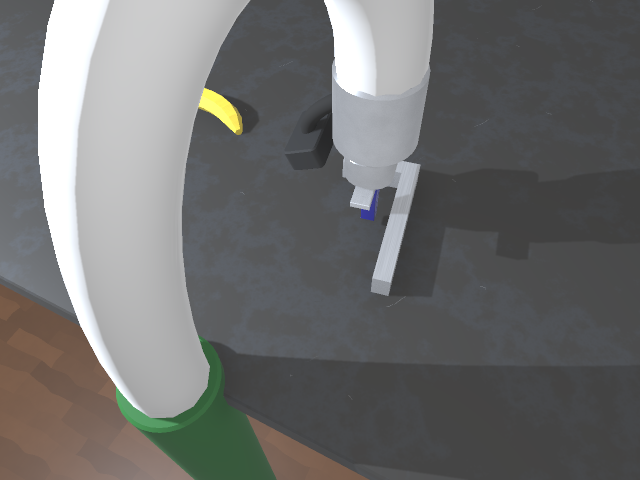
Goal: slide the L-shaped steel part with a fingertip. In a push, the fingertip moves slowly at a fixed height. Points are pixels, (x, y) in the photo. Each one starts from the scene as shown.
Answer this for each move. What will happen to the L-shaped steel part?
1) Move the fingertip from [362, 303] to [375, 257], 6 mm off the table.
It slides along with almost no turn.
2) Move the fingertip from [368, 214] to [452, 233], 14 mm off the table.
It slides, and turns counterclockwise by about 30° (seen from above).
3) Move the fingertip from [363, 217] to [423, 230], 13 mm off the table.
It slides, and turns counterclockwise by about 20° (seen from above).
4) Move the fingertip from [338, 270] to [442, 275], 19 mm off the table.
It slides, and turns counterclockwise by about 35° (seen from above).
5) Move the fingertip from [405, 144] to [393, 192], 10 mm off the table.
It slides along with almost no turn.
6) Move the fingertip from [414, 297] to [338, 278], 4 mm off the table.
It slides, and turns clockwise by about 25° (seen from above).
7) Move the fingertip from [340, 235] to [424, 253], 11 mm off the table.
It slides, and turns counterclockwise by about 30° (seen from above).
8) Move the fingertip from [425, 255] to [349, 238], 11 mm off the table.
It slides, and turns clockwise by about 35° (seen from above).
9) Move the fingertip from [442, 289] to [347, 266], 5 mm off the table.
It slides, and turns clockwise by about 25° (seen from above).
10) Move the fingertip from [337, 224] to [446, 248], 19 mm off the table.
It slides, and turns counterclockwise by about 40° (seen from above).
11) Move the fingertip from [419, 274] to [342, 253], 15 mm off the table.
It slides, and turns clockwise by about 30° (seen from above).
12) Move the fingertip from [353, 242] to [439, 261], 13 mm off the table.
It slides, and turns counterclockwise by about 35° (seen from above).
